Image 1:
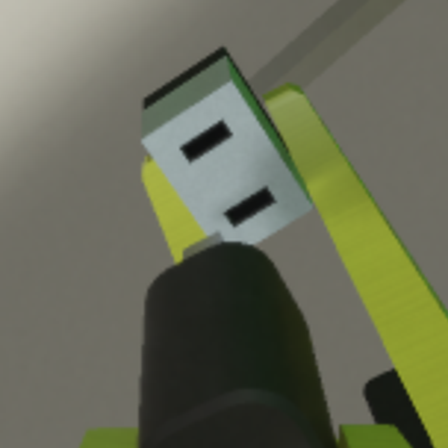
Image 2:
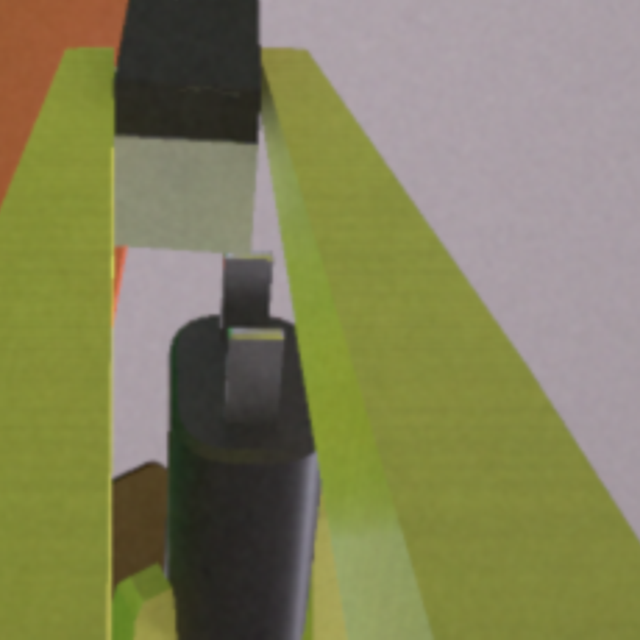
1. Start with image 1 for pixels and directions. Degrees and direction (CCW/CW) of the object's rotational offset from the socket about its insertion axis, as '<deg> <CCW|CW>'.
4 CW
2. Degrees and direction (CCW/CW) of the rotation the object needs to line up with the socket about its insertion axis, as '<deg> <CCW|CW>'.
4 CCW
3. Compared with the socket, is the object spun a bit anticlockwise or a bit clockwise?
clockwise
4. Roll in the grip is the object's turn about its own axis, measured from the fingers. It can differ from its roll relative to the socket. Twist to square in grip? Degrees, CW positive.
+29°
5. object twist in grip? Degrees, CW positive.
-29°
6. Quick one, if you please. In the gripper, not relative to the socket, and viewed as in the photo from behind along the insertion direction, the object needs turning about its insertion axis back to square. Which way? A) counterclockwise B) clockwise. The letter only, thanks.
B
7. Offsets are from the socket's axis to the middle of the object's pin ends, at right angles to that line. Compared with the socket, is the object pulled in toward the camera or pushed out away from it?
Pushed out
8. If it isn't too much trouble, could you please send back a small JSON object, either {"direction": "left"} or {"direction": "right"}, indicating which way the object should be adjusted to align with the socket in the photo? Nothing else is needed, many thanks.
{"direction": "right"}
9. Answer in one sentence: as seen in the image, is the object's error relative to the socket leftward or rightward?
Its error is leftward.
